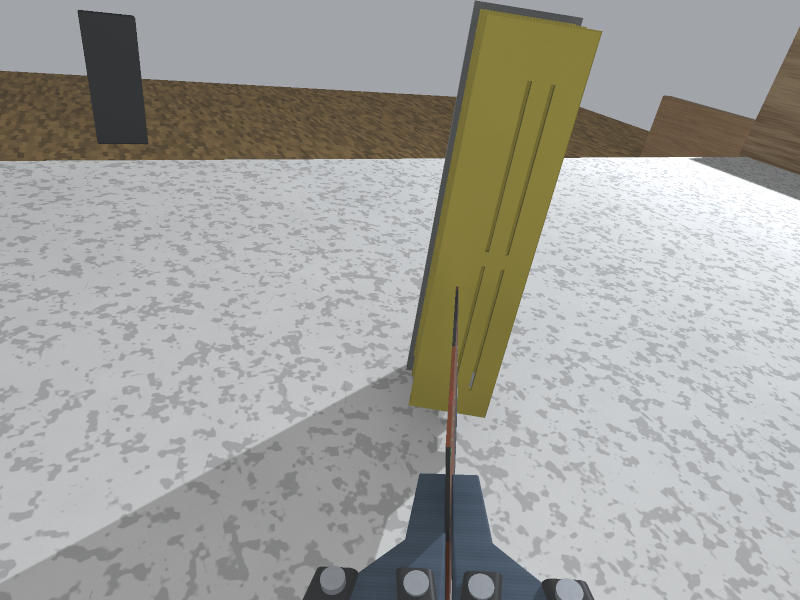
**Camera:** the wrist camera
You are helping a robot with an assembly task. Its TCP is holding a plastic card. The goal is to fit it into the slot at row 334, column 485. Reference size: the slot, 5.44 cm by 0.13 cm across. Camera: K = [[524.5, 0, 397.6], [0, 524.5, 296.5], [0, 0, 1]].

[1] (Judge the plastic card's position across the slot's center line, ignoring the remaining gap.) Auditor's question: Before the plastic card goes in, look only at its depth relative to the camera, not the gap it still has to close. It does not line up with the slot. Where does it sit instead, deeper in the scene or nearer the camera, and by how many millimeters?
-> Deeper in the scene, 2.6 mm

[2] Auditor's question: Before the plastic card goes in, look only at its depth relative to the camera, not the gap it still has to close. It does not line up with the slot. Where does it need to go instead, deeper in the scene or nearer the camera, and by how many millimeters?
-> Nearer the camera, 2.6 mm

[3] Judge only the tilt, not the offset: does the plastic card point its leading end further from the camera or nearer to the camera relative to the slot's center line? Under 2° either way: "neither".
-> Further

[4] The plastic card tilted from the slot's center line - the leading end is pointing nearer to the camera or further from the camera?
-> Further

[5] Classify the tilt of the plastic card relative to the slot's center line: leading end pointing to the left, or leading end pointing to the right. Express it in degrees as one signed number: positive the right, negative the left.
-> 1

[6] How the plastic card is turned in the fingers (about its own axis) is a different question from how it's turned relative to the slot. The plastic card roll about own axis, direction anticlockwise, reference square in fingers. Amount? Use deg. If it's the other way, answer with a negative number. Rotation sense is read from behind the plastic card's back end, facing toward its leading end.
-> 0

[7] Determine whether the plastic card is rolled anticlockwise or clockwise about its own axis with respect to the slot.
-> Anticlockwise
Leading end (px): [456, 357]
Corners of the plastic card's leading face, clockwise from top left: [455, 290], [458, 290], [457, 417], [454, 417]
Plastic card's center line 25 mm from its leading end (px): [454, 395]
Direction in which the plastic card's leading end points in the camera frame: [0.12, -0.37, 0.92]
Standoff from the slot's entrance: 9.8 mm
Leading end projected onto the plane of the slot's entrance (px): [456, 341]
